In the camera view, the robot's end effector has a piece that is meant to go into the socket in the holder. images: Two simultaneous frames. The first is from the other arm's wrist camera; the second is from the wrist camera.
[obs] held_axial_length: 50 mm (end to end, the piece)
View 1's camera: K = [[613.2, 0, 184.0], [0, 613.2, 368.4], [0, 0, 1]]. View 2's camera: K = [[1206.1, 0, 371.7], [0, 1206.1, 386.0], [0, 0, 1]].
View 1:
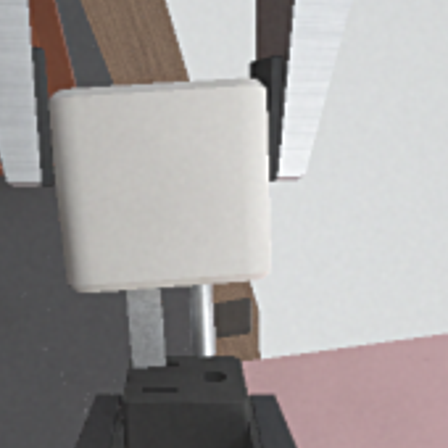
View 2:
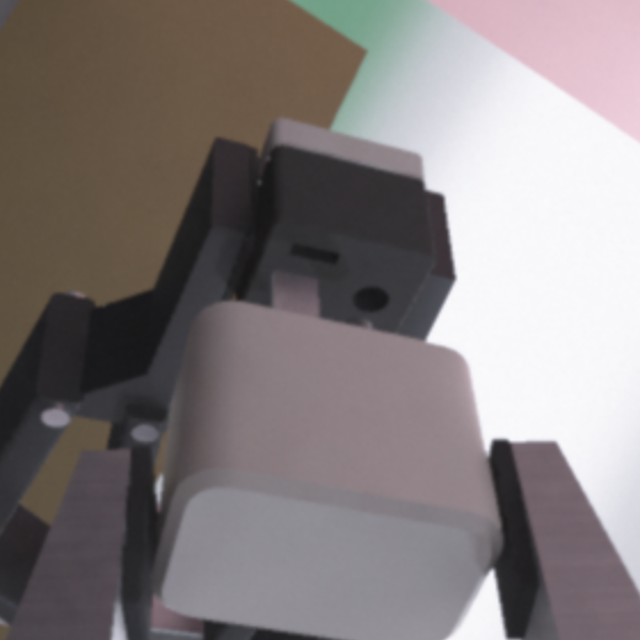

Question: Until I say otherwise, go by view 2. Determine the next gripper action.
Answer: Tilt the piece's tail end 10 degrees away from the camera, pivoting on its tip. Twist it 3 degrees clockwise, as seen from its tail end. Move the piece 0.26 cm right and 0.07 cm toward the camera. Then push it straight in.
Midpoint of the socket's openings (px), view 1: (185,376)
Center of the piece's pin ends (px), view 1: (175,358)
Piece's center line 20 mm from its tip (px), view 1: (168,258)
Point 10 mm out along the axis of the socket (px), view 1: (185,331)
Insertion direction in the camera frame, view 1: [0.00, 0.91, 0.41]
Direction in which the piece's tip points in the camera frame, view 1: [0.07, 0.97, 0.25]
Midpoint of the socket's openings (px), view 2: (333,291)
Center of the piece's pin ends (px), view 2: (317,319)
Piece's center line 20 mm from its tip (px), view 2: (320,407)
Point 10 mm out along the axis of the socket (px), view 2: (336,340)
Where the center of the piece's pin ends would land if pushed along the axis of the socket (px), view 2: (316,295)
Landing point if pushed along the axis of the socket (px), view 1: (175,379)
